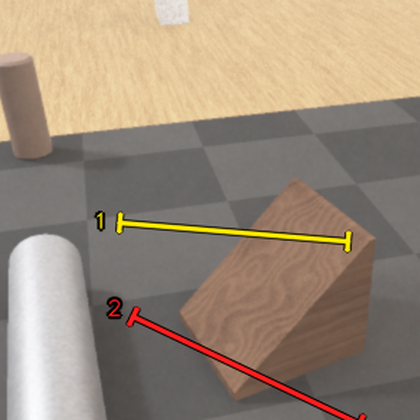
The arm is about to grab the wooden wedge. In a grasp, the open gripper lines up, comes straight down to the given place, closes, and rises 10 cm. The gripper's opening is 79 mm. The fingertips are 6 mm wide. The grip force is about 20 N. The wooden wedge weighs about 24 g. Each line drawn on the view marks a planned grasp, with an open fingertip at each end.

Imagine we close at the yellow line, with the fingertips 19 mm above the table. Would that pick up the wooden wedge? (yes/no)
no
